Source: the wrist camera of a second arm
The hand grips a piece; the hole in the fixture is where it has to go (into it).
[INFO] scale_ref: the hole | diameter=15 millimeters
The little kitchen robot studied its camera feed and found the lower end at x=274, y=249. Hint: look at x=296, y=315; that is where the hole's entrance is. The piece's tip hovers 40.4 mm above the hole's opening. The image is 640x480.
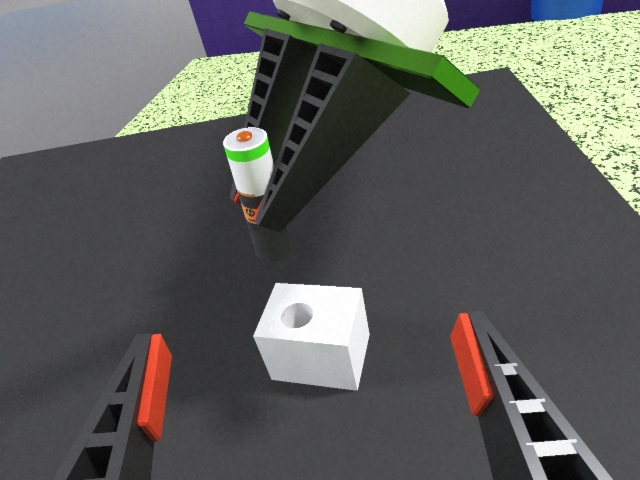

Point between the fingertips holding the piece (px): x=254, y=214
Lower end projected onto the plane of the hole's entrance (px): x=295, y=316
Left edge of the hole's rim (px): x=280, y=320

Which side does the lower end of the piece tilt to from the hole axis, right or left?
Left

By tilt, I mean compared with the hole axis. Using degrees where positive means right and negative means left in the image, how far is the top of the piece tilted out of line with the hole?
2°
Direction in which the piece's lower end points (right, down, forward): [0.12, 0.73, 0.67]

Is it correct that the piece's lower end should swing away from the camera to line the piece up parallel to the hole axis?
No

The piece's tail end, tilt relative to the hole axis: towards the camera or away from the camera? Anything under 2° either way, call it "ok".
Towards
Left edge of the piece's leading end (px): x=256, y=254
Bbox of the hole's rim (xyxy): [280, 302, 313, 328]
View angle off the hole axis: 42°
